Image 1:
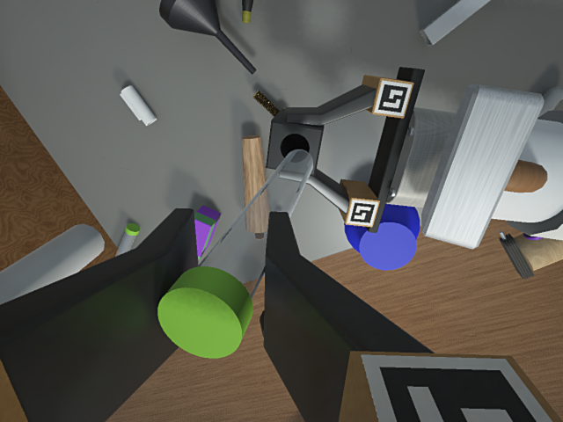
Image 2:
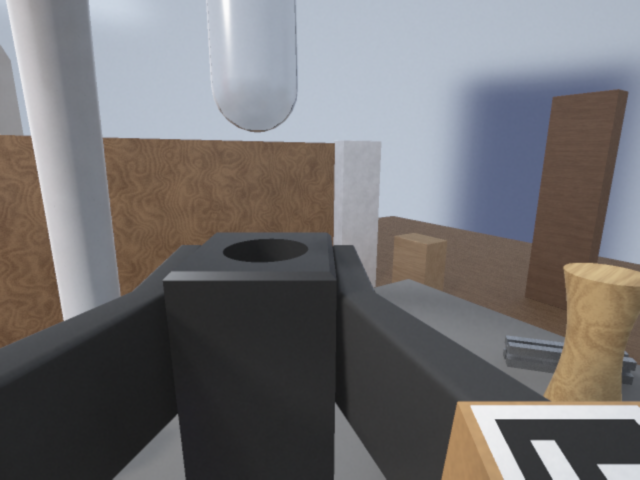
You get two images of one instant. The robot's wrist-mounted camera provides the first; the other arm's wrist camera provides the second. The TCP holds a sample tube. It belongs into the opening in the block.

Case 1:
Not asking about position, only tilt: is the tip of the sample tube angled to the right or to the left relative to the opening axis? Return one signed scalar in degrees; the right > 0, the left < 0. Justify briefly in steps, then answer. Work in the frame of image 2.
Tip at (257, 131)
10 mm back along its center line: (254, 63)
If it were straight, that would be at (254, 61)
The difference has a component of 0.0 px to the right
At about 6.74 px/mm, that's 0.0 / 6.74 = 0.0 mm
Its rear end leans asin(0.0 / 10) = 0° that way
Answer: 0

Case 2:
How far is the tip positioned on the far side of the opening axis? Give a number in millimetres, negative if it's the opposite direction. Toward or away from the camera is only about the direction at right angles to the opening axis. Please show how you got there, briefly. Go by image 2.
Image 2: tip at (257, 131), opening at (266, 249)
Image 1: tip at (301, 160), opening at (294, 148)
Let g be the gap along the axis, d the offset away from image 2's camera, and s the offset to the right in image 2
s ≈ -0.7 mm
In image 2 it looks 18.5 mm out along the axis: 0.96 g + 0.28 d = 18.5
In image 1 it looks 4.7 mm across the axis (right is positive): -0.94 d - 0.34 s = 4.7
Solving: g = 20.7 mm, d = -4.7 mm
Answer: -4.7

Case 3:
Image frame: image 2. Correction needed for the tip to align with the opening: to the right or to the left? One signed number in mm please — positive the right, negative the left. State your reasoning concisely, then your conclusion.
Tip at (257, 131), opening at (266, 249)
Gap along the axis ≈ 20.6 mm
Pushed straight in, it lands at (262, 257)
Its miss has a component of 4.1 px to the left
Scale that way ≈ 5.73 px/mm
Offset = 4.1 / 5.73 = 0.7 mm
Answer: 0.7

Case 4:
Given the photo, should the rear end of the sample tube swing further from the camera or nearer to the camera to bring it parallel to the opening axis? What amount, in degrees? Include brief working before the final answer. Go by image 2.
If it were straight, the sample tube would be seen about 92° from end-on
It's seen about 97° from end-on
Its rear end leans 97 - 92 = 5° further from the camera, so its tip points nearer to the camera
Answer: 5 deg nearer
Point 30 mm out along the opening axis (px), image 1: (289, 164)
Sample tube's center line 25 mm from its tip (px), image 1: (290, 177)
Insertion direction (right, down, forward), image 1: [0.12, -0.41, 0.90]
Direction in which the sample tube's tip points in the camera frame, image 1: [0.22, -0.41, 0.89]
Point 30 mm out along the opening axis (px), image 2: (259, 71)
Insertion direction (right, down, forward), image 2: [0.00, 0.97, 0.25]
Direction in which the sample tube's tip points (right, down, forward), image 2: [0.01, 0.99, 0.16]
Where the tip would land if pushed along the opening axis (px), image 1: (303, 149)
